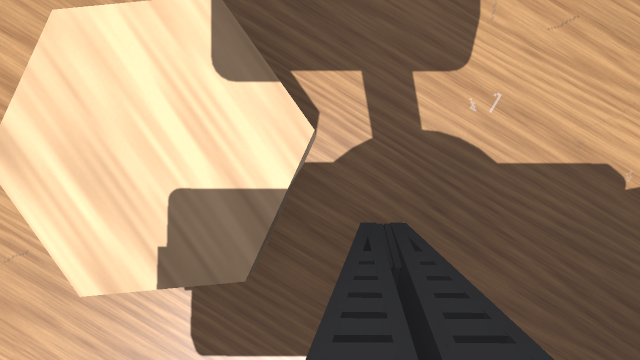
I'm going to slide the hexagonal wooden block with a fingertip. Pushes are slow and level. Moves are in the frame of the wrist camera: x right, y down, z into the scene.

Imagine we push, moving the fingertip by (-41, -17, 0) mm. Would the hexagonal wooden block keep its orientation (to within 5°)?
Yes.

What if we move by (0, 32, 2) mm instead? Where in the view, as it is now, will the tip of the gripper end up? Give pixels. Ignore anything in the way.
(379, 345)
